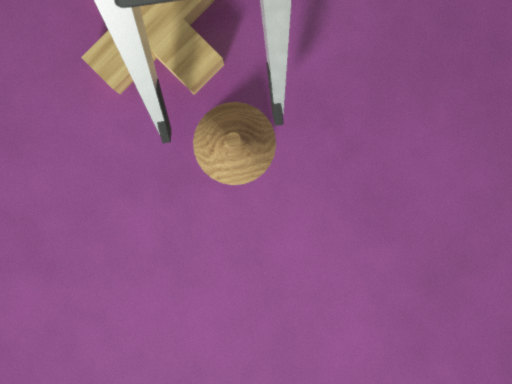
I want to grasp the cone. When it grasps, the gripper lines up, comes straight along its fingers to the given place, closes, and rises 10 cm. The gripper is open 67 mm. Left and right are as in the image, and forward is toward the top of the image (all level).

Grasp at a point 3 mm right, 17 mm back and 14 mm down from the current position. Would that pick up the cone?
No
